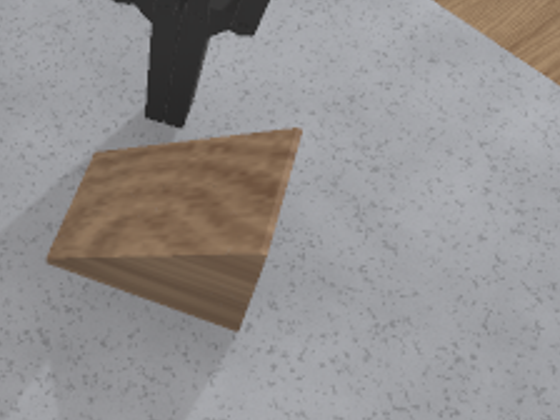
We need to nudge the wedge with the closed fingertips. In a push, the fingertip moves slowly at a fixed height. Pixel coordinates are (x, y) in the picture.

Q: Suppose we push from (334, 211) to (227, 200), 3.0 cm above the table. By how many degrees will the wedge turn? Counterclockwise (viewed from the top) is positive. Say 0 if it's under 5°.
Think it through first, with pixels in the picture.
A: In the picture, it goes mostly left.
The center of mass is at (194, 221). Projected to the push's height, it's at (200, 198).
The push's line passes through the center of mass.
Pushing left, through the center of mass, slides it with almost no turn.
Answer: 0
